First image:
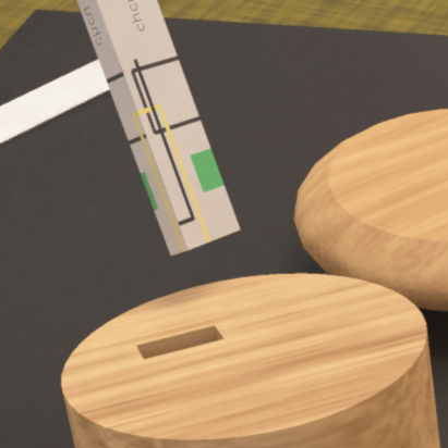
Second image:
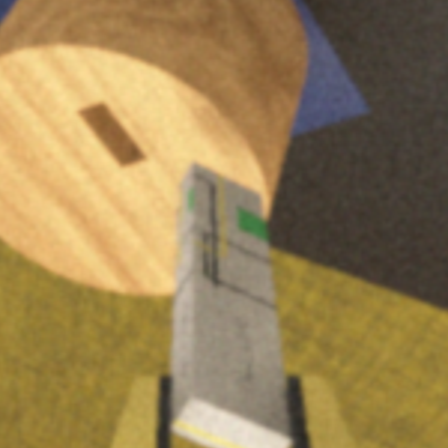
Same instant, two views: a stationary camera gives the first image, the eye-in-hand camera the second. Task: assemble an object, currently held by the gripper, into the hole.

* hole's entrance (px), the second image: (112, 135)
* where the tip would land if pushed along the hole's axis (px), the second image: (232, 152)
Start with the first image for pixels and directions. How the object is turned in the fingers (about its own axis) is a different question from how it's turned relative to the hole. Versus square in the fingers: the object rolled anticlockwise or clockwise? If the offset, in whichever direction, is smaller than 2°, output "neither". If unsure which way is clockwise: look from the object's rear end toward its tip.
clockwise
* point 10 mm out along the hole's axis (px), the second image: (100, 161)
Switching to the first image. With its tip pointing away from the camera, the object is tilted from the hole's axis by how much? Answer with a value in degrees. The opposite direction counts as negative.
-19
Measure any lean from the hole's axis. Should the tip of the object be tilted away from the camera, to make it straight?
Yes
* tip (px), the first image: (205, 242)
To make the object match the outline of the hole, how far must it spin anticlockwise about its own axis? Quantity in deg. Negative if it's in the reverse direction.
-31
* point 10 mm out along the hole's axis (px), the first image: (173, 306)
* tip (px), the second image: (219, 189)
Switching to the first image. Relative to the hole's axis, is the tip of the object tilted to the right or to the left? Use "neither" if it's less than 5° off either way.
right
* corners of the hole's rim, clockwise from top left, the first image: (135, 345), (214, 325), (224, 339), (143, 359)
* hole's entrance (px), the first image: (179, 342)
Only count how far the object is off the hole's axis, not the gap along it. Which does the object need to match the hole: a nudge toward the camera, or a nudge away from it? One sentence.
It needs a nudge toward the camera.
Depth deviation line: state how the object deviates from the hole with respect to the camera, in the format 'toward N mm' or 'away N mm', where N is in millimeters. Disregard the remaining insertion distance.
away 30 mm
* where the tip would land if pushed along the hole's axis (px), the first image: (213, 289)
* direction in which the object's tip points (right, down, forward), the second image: [-0.01, -0.44, 0.90]
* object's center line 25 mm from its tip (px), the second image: (222, 242)
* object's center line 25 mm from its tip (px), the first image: (173, 153)
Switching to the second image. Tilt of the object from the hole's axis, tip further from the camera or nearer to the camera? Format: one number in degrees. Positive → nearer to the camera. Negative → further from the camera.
-20
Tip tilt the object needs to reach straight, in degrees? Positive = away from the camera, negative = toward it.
-20°
